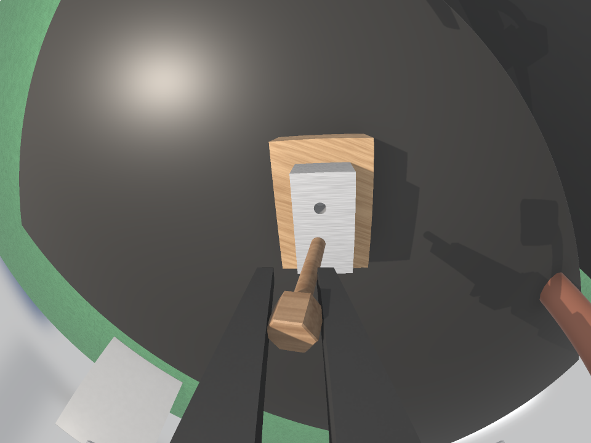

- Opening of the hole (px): (320, 208)
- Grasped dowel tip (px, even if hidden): (318, 243)
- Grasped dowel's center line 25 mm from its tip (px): (309, 274)
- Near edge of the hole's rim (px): (320, 202)
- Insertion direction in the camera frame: [0.10, -0.41, 0.90]
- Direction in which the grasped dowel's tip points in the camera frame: [0.23, -0.43, 0.87]
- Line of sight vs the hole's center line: 21°
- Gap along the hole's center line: 35 mm
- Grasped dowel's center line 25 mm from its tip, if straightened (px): (317, 273)
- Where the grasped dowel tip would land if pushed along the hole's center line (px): (319, 215)
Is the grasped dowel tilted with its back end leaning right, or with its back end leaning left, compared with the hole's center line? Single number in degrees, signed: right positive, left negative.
-7
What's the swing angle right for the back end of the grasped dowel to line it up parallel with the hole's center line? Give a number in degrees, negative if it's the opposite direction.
7
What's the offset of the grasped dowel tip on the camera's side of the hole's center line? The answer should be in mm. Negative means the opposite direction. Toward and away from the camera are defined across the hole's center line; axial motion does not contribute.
-5
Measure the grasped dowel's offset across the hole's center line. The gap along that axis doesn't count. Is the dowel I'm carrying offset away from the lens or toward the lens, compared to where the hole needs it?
It's offset away from the lens.
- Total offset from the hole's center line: 5 mm
